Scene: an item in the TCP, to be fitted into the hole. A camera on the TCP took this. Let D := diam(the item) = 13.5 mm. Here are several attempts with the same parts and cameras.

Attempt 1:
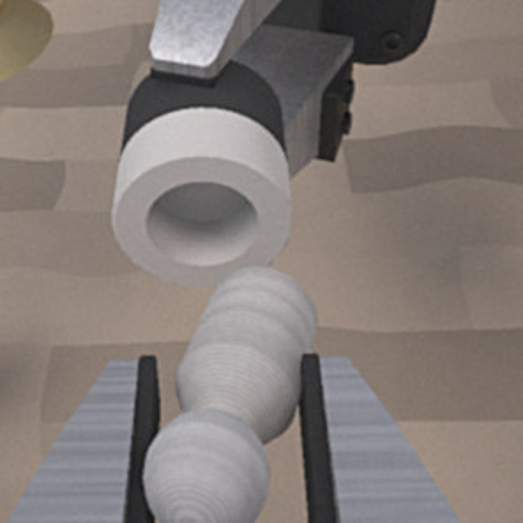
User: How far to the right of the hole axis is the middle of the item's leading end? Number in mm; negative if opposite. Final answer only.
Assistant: 7.6
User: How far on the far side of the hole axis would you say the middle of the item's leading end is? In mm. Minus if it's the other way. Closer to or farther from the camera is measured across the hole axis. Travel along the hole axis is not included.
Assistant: 2.8
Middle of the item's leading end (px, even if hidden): x=264, y=312
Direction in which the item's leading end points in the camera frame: [0.24, -0.35, 0.90]

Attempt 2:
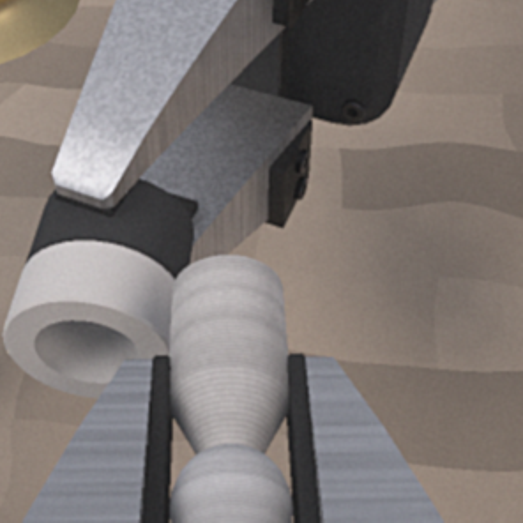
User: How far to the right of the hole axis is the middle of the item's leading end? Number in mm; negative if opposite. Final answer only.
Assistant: 16.4
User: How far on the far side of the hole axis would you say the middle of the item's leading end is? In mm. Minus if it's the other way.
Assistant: -22.7
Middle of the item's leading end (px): x=227, y=289
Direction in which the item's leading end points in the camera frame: [-0.01, -0.61, 0.79]

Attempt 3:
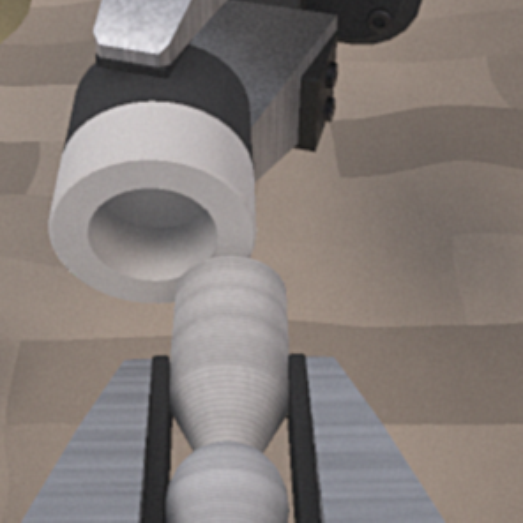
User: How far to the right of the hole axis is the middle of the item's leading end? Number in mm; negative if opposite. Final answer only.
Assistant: 9.5
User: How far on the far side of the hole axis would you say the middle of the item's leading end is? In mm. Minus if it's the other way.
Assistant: 8.8
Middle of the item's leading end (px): x=231, y=291
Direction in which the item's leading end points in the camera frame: [0.02, -0.59, 0.81]

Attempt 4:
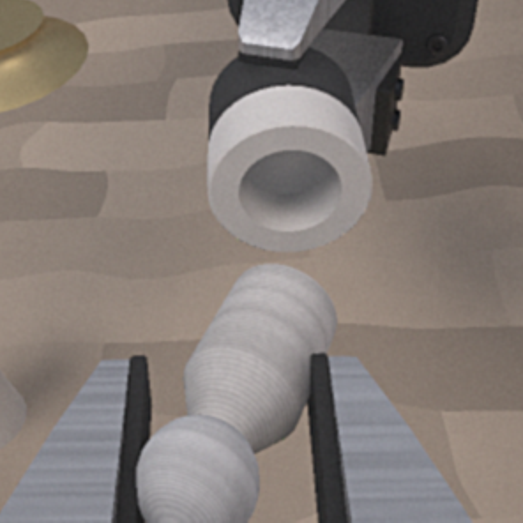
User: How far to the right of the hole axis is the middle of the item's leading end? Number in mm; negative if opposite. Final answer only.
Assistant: -2.2
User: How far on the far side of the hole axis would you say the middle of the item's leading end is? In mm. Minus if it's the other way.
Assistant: -1.9
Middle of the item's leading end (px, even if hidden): x=284, y=307
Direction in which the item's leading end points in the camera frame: [0.37, -0.41, 0.83]

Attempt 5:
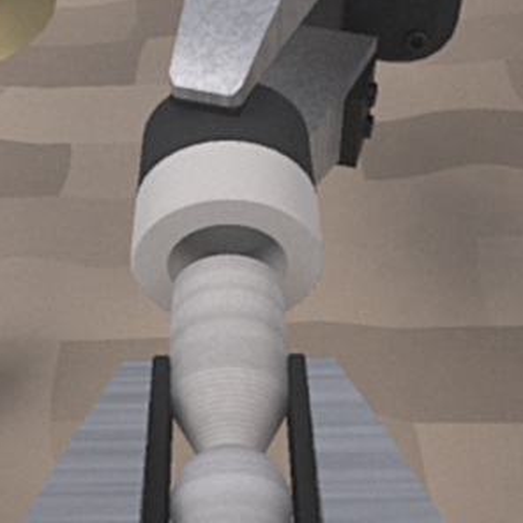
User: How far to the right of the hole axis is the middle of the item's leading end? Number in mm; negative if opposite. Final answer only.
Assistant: 0.0
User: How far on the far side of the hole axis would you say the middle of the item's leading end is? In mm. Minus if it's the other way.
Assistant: 0.0
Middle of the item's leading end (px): x=227, y=289
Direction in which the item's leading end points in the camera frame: [-0.01, -0.61, 0.79]

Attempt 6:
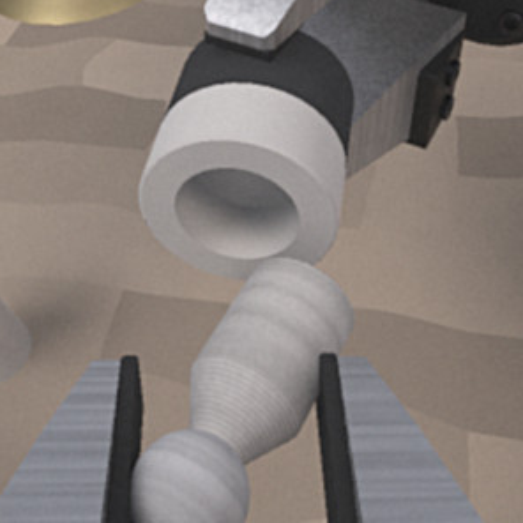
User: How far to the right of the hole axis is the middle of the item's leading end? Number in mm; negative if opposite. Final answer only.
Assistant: 9.8
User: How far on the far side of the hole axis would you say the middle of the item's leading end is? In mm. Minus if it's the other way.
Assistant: 7.8
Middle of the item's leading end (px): x=304, y=296
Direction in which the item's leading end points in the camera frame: [0.48, -0.56, 0.67]

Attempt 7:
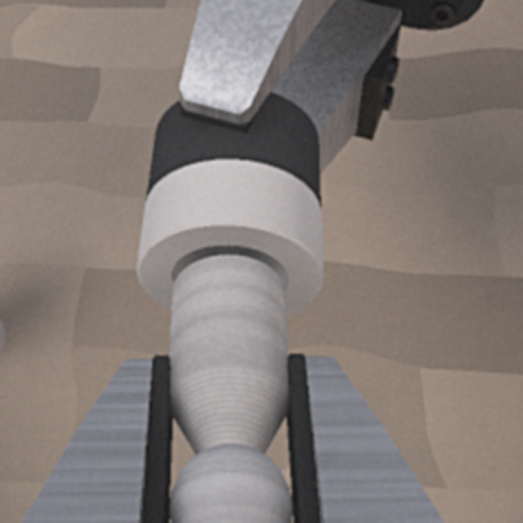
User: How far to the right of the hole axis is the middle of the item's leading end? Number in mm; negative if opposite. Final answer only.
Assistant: -0.2
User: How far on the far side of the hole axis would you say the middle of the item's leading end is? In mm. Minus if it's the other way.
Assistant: -4.9
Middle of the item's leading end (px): x=227, y=289
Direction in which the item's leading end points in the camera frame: [-0.01, -0.61, 0.79]

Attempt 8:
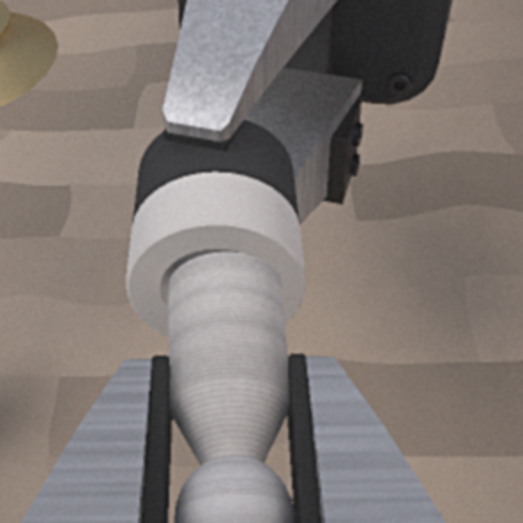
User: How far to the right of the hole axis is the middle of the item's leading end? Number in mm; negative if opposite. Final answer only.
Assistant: 1.1
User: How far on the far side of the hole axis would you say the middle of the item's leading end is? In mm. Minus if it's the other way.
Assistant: -10.2
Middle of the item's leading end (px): x=225, y=281
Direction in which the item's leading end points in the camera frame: [-0.03, -0.72, 0.69]
